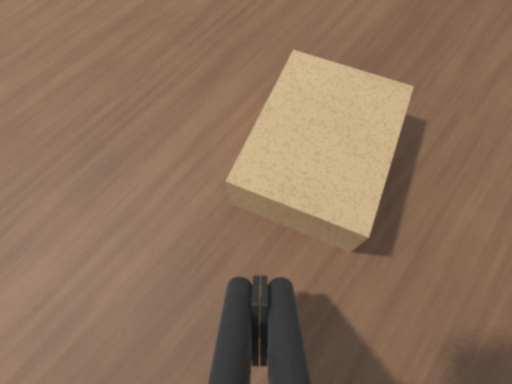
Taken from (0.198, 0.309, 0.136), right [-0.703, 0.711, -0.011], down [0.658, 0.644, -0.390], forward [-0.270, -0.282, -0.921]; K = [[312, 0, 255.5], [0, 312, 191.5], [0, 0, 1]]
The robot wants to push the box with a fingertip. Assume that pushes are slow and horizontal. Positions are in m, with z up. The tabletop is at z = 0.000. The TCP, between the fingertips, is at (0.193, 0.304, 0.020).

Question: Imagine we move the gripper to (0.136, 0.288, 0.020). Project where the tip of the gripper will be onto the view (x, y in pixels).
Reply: (328, 171)

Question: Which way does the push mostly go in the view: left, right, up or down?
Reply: up

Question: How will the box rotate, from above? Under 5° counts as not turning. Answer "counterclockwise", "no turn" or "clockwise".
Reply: counterclockwise
